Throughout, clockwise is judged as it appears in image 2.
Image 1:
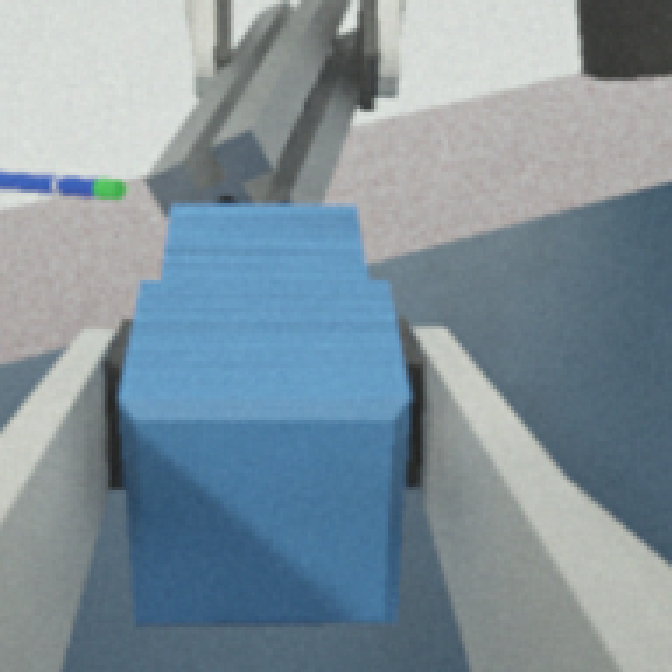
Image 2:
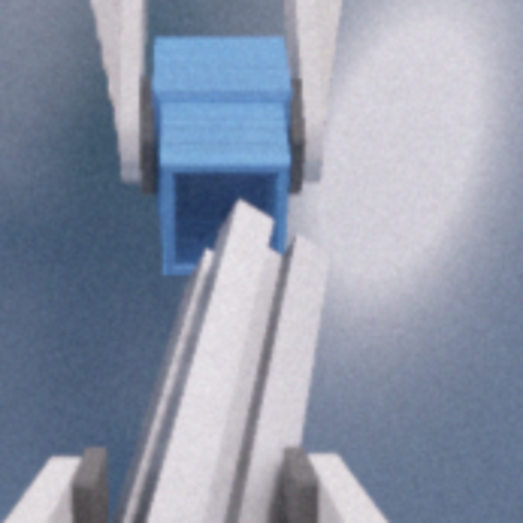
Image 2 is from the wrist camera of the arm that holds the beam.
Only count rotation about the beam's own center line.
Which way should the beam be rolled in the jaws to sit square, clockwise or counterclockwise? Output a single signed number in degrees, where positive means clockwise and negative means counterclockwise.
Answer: -29
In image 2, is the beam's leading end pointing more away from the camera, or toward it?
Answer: Away
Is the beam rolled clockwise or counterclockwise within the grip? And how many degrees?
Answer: Clockwise, 29°
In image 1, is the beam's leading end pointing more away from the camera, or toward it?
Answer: Toward
